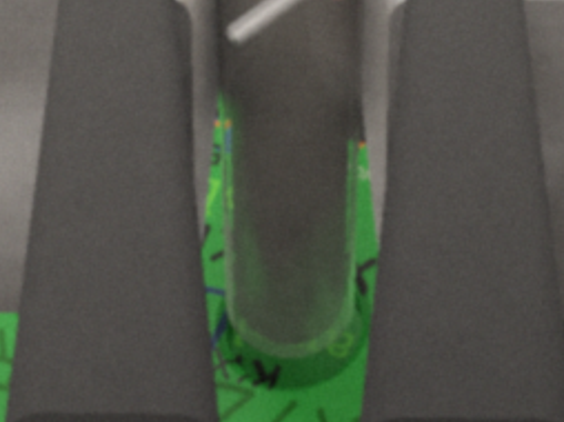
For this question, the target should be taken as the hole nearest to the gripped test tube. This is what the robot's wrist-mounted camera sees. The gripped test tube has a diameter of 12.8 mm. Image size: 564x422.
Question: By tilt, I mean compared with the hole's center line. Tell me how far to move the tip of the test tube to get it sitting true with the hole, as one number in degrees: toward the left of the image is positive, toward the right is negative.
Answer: -8°

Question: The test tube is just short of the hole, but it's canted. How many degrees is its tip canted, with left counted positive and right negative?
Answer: +8°

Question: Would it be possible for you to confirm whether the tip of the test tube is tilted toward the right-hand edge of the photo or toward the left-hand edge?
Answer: It is tilted toward the left-hand edge.
